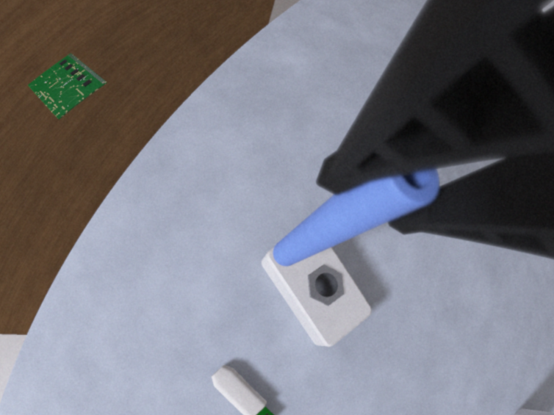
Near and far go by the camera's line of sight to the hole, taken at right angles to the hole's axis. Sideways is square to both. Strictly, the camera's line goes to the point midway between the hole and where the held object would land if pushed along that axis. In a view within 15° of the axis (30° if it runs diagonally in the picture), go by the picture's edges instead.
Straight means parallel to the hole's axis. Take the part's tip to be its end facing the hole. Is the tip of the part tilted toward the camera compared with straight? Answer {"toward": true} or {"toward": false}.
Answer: {"toward": false}
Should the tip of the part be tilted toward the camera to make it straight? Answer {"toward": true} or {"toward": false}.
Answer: {"toward": true}
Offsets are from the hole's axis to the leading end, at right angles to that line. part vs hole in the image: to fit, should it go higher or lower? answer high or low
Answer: low
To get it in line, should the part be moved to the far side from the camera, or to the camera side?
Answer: To the far side from the camera, 21.4 mm.
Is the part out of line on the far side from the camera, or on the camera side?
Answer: On the camera side, 21.4 mm.
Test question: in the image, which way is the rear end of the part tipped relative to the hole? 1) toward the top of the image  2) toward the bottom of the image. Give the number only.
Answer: 2
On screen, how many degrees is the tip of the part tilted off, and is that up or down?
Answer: 4°, up
